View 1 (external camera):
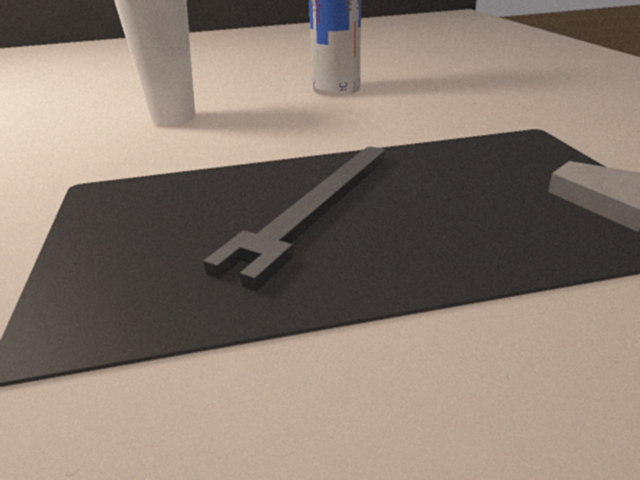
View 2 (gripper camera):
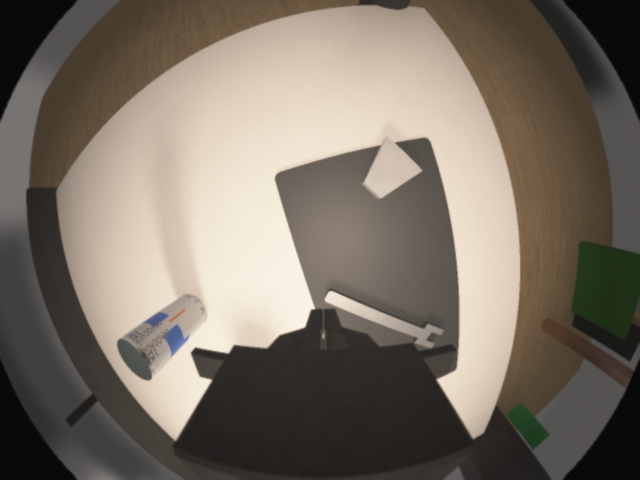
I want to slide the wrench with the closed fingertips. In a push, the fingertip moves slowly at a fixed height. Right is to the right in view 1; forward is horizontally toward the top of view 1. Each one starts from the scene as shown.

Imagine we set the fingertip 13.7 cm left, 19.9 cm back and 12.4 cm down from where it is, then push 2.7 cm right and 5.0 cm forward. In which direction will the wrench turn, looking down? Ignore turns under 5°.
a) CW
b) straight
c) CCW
b

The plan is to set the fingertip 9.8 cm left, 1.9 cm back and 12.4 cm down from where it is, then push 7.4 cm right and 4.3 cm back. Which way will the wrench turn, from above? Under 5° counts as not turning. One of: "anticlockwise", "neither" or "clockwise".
clockwise

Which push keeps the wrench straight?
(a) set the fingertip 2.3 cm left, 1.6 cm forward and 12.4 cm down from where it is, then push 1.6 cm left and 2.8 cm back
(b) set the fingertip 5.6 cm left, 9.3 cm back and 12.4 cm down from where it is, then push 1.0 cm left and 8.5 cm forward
(a)

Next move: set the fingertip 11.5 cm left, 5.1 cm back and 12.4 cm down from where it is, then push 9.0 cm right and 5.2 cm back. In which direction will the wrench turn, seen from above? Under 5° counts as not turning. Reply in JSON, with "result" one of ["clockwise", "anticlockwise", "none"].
{"result": "clockwise"}

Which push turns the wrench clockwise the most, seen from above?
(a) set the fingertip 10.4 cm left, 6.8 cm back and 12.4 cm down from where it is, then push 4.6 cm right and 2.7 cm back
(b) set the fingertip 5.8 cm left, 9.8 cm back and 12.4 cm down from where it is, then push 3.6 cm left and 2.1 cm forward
(a)
